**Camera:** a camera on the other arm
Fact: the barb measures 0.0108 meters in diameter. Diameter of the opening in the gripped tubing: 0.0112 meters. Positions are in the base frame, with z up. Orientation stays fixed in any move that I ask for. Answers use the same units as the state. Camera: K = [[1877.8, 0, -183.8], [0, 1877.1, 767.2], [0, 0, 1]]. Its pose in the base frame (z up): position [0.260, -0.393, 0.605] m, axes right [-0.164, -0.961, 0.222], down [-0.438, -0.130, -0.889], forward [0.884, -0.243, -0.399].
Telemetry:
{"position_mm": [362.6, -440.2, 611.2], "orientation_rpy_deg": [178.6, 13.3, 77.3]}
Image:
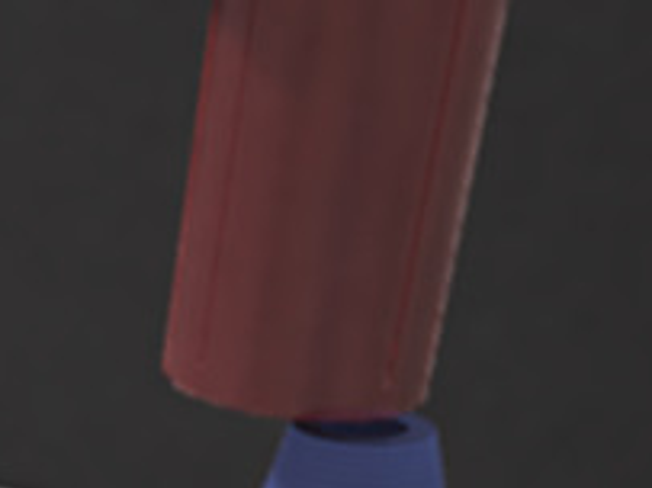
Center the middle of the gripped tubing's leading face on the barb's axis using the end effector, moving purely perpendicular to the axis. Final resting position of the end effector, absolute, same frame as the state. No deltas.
[361.2, -444.2, 612.2]
